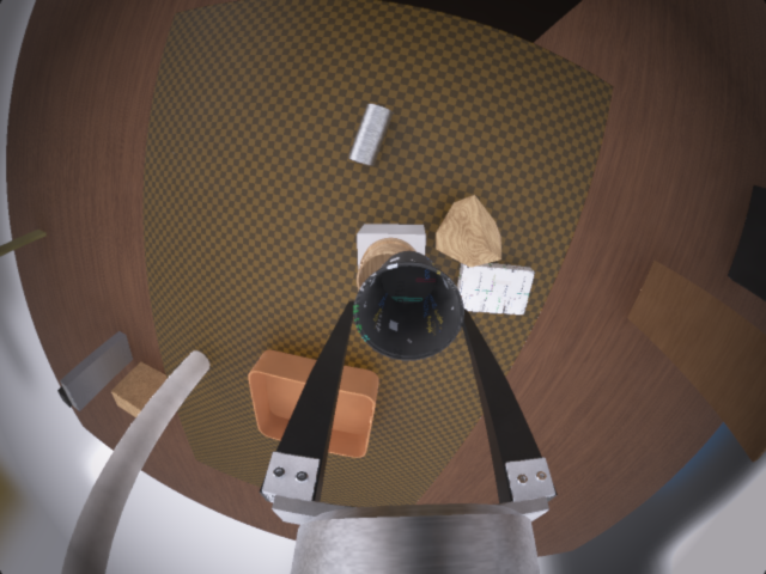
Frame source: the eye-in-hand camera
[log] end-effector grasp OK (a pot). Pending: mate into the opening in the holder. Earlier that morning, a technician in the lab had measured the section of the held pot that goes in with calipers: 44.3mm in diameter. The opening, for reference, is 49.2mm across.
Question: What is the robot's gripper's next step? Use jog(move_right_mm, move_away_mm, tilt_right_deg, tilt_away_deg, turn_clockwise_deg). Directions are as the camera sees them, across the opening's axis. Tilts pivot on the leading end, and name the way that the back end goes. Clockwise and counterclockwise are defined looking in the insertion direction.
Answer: jog(-16.3, 10.1, 0, 1, 0)
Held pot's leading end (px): (408, 278)
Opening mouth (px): (388, 282)
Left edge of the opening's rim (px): (358, 278)
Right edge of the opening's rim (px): (417, 285)
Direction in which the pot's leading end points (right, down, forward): [0.08, -0.38, 0.92]

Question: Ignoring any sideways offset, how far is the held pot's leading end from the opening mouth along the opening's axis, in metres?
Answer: Can't tell exactly at this size: about 0.0000 to 0.0180 m. A closer look would settle it.
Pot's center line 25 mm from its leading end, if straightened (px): (408, 291)
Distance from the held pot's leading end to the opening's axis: 0.0191 m
